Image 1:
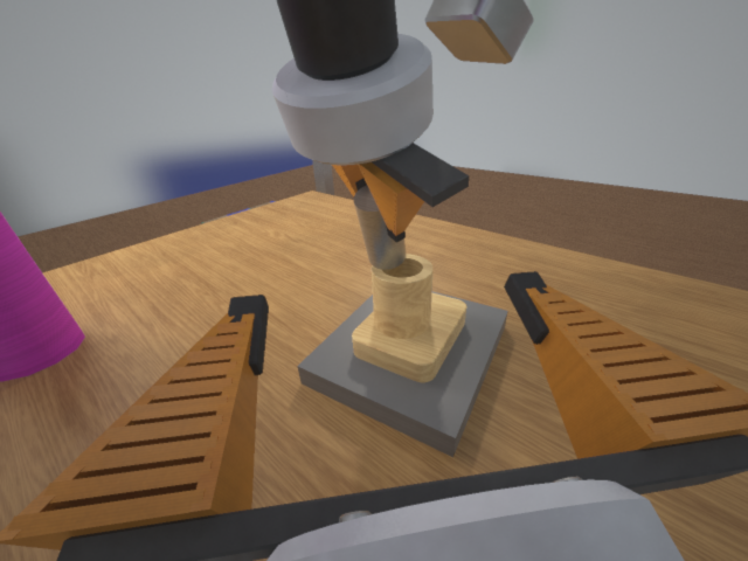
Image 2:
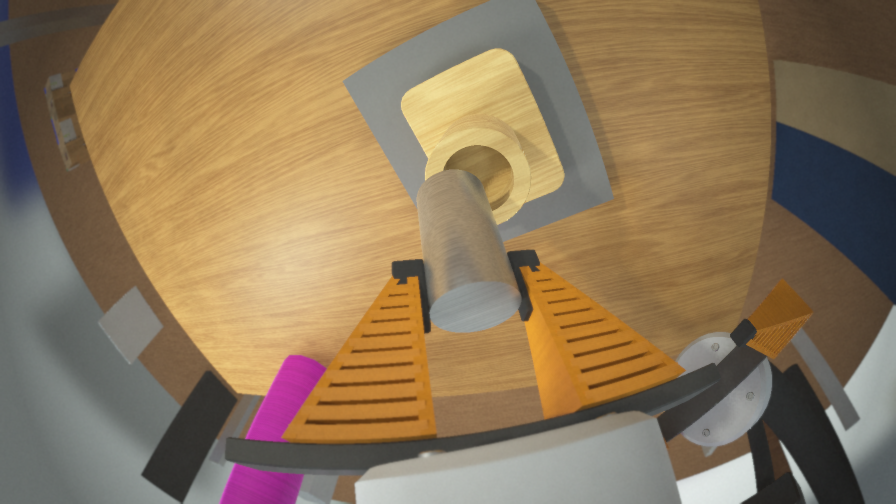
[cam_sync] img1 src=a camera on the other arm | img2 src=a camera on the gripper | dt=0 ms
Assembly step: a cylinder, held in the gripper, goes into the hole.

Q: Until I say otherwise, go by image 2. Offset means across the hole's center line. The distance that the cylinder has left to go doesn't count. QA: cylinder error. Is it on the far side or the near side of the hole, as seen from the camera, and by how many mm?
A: Far side, 6.8 mm
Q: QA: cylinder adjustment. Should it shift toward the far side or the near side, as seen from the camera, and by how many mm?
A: Near side, 6.8 mm
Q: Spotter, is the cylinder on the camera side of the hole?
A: No
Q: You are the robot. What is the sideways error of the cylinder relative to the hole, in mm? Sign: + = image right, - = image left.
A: -9.2 mm
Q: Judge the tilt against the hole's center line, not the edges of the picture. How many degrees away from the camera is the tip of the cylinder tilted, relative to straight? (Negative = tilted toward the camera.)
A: -15°
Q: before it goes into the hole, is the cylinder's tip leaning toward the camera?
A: yes
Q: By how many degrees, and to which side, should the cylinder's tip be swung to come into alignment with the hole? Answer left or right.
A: 16 degrees, right
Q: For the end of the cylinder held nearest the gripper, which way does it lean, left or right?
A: right
